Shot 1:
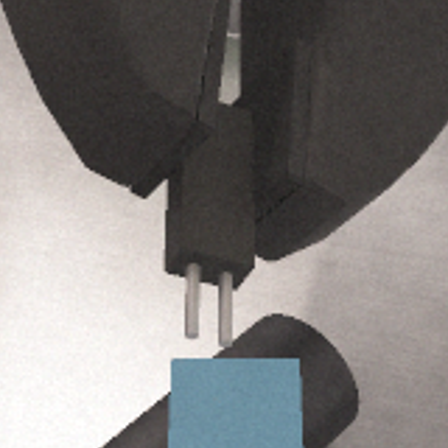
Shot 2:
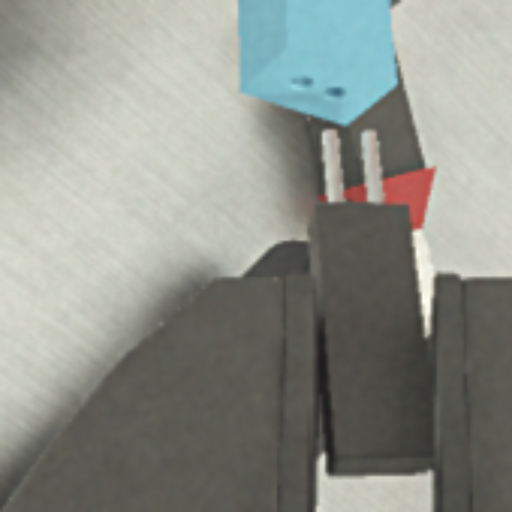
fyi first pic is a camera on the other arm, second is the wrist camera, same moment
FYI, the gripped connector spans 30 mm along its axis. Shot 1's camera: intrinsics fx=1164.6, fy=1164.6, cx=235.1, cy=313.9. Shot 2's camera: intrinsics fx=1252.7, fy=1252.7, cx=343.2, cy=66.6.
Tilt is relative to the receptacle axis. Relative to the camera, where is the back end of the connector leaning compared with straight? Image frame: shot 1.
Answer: Toward the camera

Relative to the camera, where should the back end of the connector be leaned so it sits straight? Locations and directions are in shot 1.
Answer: Away from the camera
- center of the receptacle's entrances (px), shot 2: (318, 88)
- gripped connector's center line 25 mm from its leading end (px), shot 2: (377, 406)
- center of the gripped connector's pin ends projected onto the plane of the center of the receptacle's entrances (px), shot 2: (346, 92)

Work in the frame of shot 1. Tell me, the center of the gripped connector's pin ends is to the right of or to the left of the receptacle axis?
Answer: left

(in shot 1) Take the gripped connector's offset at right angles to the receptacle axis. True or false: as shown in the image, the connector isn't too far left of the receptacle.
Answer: False
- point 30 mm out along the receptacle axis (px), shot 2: (335, 417)

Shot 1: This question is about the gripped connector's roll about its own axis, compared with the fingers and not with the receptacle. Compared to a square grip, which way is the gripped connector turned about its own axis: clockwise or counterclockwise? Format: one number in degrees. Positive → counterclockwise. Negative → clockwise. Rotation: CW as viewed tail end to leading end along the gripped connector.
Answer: -10.8

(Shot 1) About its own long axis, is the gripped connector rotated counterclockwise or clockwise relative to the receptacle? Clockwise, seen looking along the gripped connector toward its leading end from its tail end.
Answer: counterclockwise
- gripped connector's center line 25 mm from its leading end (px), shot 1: (210, 144)
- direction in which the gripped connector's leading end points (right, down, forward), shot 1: [0.00, 0.83, -0.56]

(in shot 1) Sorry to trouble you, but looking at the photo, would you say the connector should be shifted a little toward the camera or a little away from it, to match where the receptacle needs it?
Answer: away
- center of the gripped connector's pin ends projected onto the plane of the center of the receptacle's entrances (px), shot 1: (208, 378)
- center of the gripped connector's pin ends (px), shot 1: (208, 340)
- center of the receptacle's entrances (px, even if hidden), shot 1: (235, 382)

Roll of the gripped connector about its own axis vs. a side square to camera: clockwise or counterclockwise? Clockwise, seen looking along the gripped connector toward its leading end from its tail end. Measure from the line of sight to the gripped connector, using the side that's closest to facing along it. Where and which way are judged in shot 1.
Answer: counterclockwise
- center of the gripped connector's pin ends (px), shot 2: (349, 134)
